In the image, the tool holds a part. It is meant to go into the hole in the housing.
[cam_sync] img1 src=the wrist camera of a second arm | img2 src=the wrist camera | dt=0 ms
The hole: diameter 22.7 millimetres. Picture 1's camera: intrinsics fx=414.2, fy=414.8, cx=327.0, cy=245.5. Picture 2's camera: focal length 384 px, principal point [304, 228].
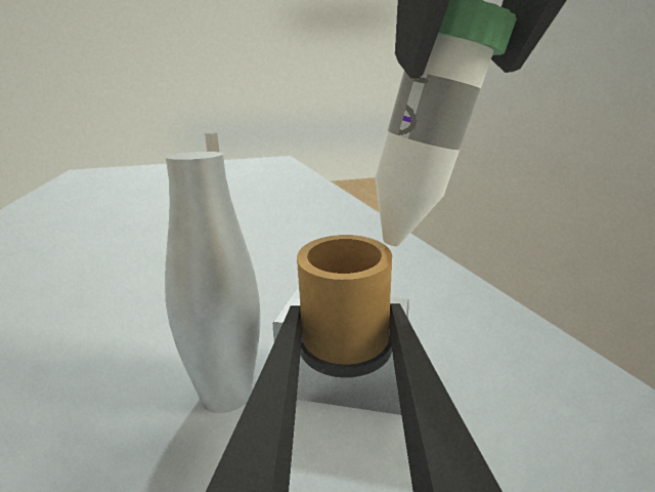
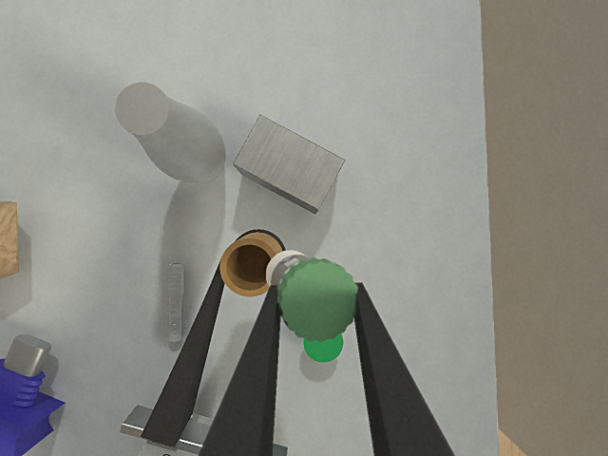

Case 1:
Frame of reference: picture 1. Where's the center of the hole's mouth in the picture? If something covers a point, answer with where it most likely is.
[344, 254]
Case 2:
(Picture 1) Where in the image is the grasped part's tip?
[391, 242]
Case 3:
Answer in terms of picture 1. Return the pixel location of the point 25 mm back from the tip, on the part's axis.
[415, 164]
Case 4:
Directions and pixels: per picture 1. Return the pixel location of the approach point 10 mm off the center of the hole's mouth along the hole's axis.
[343, 224]
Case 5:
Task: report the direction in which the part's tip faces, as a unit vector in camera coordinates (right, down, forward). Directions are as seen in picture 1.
[-0.22, 0.90, 0.37]
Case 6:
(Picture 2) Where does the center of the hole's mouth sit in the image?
[249, 267]
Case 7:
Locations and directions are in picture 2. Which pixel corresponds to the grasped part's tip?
[281, 266]
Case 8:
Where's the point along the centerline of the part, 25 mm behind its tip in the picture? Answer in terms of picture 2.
[292, 276]
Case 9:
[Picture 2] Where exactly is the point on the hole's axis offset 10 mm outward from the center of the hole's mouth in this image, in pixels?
[246, 271]
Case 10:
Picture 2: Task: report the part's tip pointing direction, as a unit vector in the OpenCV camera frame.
[-0.25, -0.07, 0.97]
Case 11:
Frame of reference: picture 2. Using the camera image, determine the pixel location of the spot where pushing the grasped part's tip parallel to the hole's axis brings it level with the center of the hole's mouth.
[281, 266]
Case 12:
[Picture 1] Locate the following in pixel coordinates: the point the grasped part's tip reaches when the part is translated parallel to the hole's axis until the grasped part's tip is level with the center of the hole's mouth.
[391, 246]
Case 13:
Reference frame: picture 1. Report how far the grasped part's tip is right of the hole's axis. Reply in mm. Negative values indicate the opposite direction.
14
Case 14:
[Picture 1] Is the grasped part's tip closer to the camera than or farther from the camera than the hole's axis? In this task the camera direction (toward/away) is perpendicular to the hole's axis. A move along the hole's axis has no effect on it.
farther
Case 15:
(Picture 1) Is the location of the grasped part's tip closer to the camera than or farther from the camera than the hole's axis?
farther
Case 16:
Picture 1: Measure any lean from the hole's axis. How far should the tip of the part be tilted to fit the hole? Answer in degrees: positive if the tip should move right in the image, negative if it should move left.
+14.3°
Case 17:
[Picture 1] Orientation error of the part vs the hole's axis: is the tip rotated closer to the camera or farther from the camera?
closer
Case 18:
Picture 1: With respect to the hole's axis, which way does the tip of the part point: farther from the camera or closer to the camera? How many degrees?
5.6° closer
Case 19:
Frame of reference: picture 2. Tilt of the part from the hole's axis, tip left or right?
left
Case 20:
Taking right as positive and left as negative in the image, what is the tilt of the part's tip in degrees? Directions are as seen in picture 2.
-15.3°
